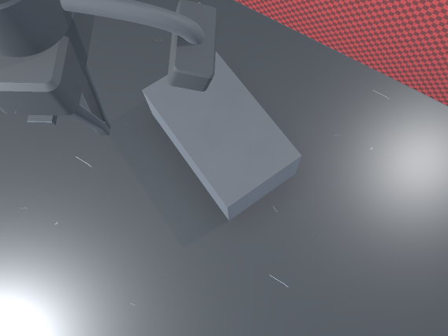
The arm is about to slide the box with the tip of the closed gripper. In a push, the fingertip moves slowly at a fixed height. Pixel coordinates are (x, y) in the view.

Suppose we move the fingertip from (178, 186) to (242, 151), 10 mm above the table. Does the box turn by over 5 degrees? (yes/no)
yes
